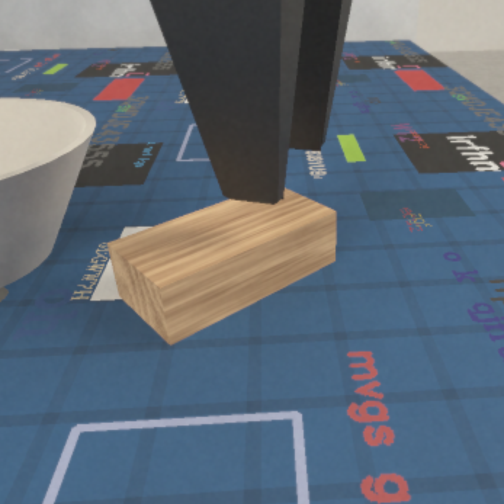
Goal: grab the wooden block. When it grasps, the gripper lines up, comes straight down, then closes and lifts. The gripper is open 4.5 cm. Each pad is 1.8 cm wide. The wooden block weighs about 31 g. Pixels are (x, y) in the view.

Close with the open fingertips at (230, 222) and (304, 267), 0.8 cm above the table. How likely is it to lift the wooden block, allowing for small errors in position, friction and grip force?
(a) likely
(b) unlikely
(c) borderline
a
